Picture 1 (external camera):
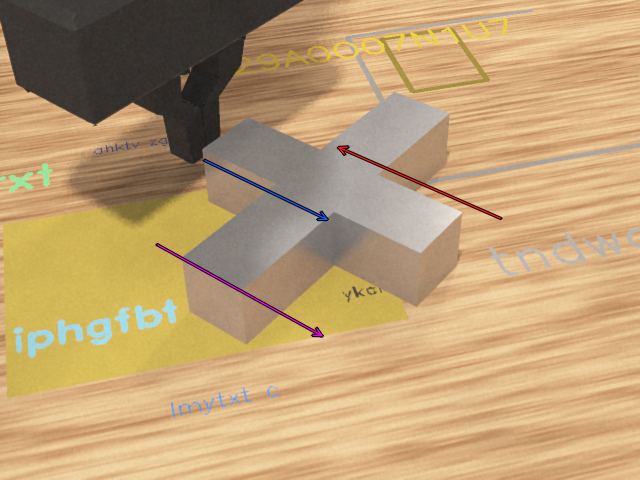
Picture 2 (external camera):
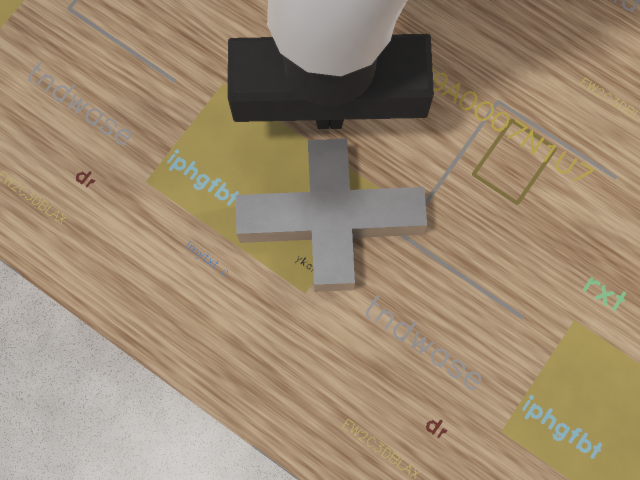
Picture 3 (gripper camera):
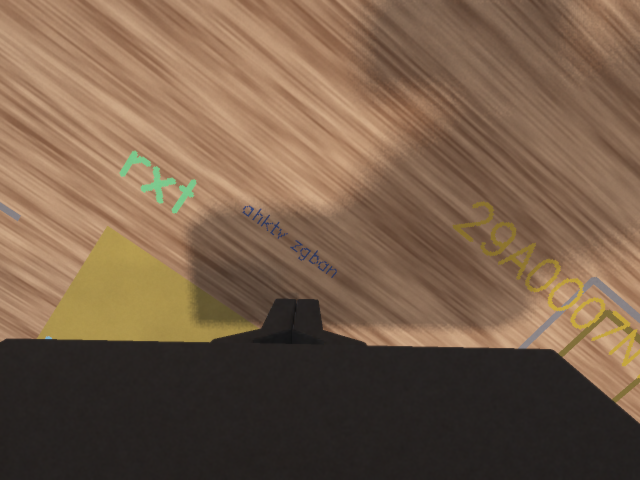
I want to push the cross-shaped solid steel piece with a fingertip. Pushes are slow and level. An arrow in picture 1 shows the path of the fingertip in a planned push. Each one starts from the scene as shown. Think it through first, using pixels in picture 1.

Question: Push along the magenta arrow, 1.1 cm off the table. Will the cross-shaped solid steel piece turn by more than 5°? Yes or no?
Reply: Center of mass: (327, 206)
Path: (157, 244) to (321, 335)
Looking along the push, its line passes 5.8 cm right of the center of mass.
Pushing on the right turns it counterclockwise.
Answer: Yes

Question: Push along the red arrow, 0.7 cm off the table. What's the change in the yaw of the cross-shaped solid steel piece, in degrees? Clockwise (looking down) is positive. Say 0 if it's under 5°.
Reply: Center of mass: (327, 206)
Path: (500, 218) to (338, 147)
Looking along the push, its line passes 4.4 cm right of the center of mass.
Pushing on the right turns it counterclockwise.
Answer: -36
